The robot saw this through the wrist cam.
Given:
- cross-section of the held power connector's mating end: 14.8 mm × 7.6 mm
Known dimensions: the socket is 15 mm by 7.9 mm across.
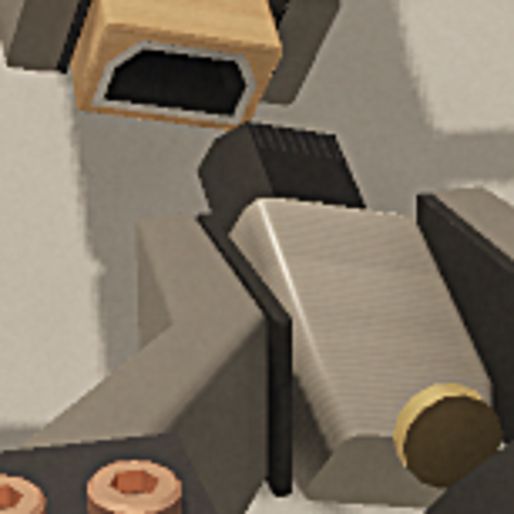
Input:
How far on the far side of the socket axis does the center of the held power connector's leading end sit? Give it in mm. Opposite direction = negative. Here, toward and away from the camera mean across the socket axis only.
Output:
+3.9
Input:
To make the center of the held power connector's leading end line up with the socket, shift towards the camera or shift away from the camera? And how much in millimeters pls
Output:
Towards, 3.9 mm
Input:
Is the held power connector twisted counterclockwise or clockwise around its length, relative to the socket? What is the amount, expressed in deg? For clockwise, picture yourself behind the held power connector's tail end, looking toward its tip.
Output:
Clockwise, 5°
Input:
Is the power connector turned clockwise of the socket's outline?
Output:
Yes.
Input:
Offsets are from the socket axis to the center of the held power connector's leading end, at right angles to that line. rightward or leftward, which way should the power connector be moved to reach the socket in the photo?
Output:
leftward
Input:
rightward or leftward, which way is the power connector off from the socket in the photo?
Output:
rightward
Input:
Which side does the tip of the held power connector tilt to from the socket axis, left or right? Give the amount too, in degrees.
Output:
Left, 4°
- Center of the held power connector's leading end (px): [274, 152]
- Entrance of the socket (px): [179, 81]
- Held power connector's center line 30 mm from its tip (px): [366, 390]
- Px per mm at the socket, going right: 9.3
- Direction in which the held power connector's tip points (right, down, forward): [-0.13, -0.66, 0.74]
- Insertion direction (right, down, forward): [-0.06, -0.66, 0.75]
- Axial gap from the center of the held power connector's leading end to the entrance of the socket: 9.7 mm
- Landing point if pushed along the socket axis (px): [256, 89]
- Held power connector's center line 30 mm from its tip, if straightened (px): [342, 389]
